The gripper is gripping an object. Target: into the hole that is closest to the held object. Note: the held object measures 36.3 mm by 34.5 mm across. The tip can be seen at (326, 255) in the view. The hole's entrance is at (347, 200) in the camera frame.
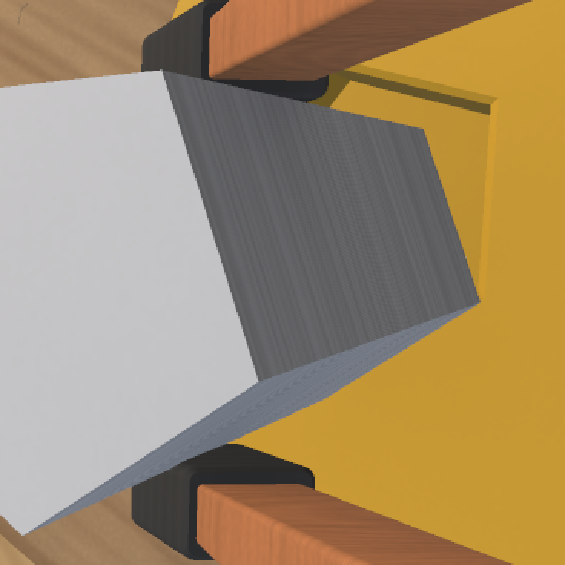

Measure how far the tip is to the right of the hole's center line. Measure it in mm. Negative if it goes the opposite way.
0
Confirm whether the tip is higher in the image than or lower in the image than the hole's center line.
Lower
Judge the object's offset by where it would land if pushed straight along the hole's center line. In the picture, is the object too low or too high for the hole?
It's too low in the picture.
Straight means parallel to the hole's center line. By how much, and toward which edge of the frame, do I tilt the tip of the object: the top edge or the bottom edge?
2° toward the bottom edge
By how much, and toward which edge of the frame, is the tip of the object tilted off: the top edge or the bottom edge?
2° toward the top edge
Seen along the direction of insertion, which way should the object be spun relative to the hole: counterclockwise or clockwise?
It should be spun clockwise.
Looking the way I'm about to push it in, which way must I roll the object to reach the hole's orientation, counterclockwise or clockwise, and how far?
Clockwise, 19°.
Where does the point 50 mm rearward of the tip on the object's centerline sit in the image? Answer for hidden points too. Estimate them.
(179, 272)
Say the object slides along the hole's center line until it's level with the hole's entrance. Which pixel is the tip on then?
(347, 255)
